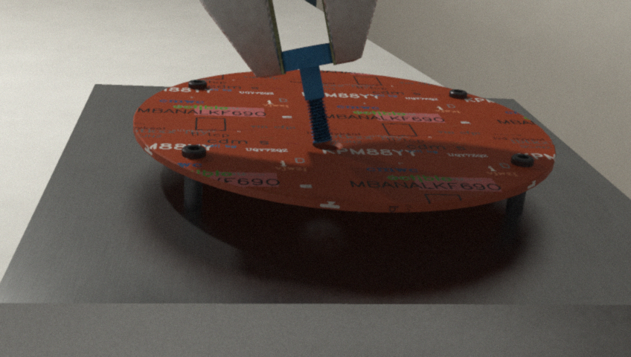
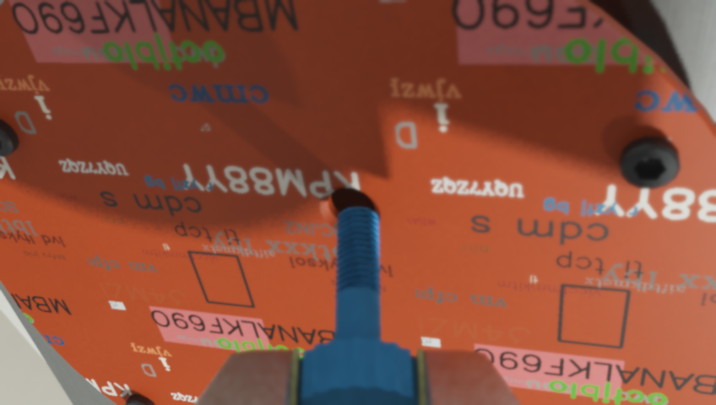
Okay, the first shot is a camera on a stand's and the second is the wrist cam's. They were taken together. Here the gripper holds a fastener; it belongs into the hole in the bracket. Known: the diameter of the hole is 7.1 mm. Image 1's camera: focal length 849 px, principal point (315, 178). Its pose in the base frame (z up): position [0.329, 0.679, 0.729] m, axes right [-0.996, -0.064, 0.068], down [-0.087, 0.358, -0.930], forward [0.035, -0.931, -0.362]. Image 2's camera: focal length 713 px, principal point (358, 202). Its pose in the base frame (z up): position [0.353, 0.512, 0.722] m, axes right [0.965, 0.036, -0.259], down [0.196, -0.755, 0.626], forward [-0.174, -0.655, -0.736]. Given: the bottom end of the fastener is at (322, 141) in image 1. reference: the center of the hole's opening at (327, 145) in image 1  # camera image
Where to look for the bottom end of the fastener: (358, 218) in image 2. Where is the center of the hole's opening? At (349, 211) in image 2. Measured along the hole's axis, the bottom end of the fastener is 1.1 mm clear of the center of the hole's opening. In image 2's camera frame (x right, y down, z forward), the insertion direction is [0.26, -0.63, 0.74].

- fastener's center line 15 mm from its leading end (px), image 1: (313, 90)
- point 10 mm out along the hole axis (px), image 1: (330, 112)
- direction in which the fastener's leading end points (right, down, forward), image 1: [0.18, 0.98, 0.13]
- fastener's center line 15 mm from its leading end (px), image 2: (358, 313)
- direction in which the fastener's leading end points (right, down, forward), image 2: [0.00, -0.80, 0.59]
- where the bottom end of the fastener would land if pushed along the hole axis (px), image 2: (359, 213)
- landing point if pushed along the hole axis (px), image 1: (322, 145)
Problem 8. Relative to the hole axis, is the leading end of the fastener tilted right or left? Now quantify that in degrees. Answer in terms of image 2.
17.9° left
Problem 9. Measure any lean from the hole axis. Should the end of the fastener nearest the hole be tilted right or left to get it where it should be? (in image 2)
right
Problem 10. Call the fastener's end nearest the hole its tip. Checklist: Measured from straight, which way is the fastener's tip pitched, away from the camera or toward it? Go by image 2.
The tip is pitched 8.7° toward the camera.
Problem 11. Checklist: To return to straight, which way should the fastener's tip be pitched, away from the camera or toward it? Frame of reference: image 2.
The tip should be pitched 8.7° away from the camera.
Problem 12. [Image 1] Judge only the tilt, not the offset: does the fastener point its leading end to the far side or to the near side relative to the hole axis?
near side
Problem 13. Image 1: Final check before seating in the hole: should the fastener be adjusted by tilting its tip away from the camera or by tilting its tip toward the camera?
It should be adjusted by tilting its tip 13.5° away from the camera.
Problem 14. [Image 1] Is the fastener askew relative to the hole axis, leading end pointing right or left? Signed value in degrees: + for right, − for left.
14.7
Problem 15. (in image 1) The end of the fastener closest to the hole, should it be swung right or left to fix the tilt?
It should be swung left.
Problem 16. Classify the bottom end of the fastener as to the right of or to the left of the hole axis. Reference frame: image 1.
left
